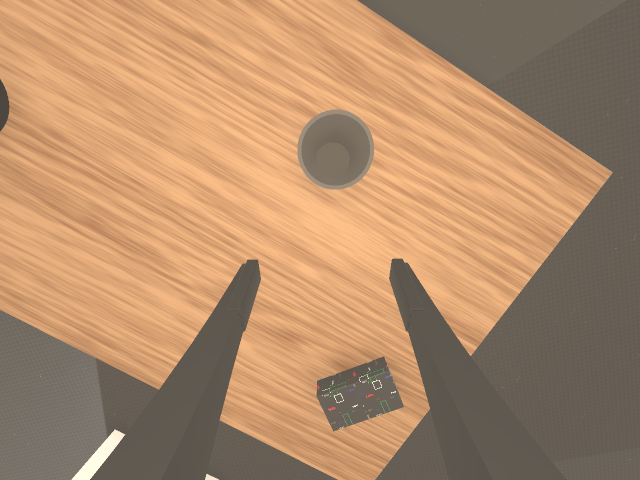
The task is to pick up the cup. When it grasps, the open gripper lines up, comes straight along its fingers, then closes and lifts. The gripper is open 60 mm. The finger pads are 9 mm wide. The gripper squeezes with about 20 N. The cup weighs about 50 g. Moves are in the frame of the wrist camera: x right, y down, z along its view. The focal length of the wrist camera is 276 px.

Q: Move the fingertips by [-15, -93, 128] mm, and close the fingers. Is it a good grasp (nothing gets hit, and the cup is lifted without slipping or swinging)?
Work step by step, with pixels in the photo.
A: Open fingertips: [273, 154] and [338, 153]
Their height above the table: 66 mm
Way in: clear.
The fingers overlap it by 22 mm from their tips.
Width at the pads: 6 mm
Once gripped, the pads press on it about 10° from head-on.
Weight: about 50 g
Center of mass: [333, 156]
The pads can hold that.
Answer: Yes.

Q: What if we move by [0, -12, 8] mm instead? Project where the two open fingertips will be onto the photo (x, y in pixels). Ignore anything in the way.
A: [263, 243] and [385, 242]

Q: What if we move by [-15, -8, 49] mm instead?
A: [253, 248] and [346, 247]

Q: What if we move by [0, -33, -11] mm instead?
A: [254, 194] and [396, 192]

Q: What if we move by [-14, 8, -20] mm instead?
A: [213, 295] and [368, 295]
